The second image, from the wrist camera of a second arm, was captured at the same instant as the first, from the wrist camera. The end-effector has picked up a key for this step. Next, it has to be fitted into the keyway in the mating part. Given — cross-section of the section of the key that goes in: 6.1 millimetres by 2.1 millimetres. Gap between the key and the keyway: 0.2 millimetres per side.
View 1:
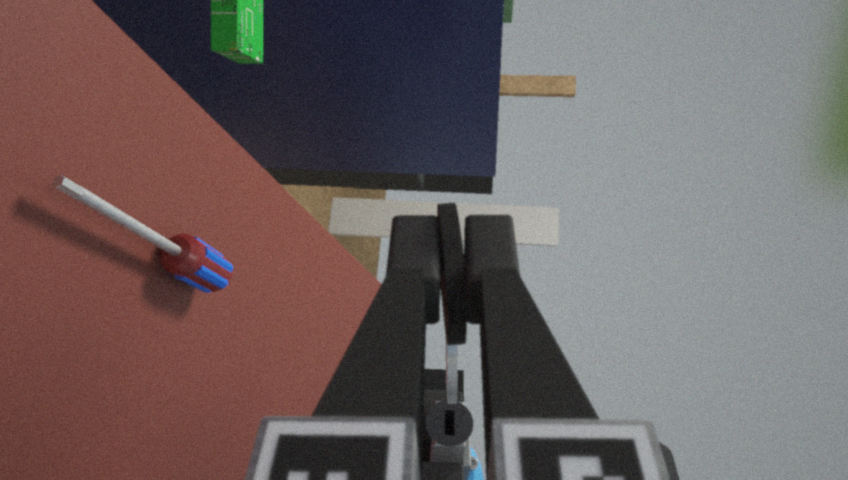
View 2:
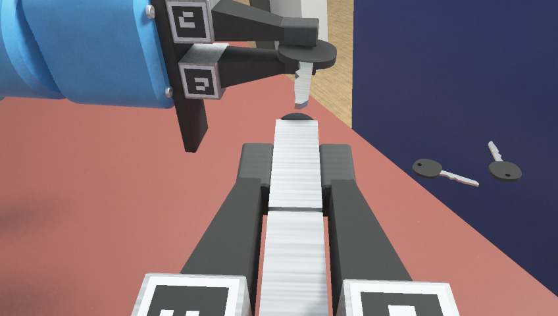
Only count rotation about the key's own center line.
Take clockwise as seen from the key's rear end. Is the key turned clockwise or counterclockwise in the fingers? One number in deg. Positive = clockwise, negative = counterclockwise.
-5
